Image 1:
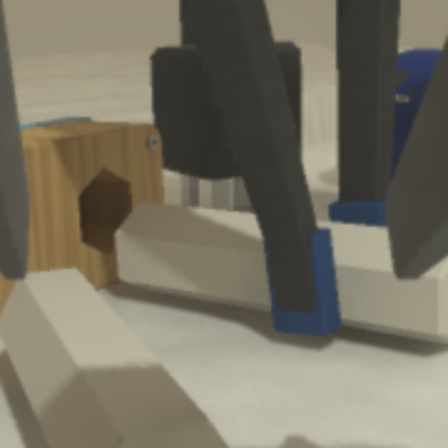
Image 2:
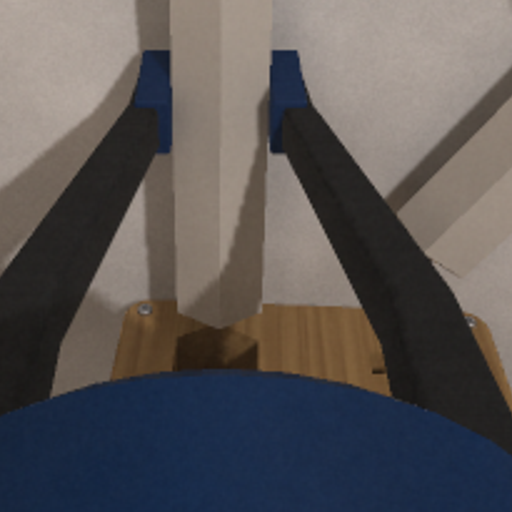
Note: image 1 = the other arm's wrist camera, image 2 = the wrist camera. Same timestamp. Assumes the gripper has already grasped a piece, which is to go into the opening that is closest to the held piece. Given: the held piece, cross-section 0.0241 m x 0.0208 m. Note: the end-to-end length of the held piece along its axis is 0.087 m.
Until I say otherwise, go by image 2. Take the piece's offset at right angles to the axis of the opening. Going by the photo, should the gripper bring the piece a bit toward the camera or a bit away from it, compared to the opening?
A bit toward the camera, 7.9 mm.
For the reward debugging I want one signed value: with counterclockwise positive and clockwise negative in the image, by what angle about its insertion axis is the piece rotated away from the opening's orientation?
3°
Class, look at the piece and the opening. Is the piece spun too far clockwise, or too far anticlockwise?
anticlockwise
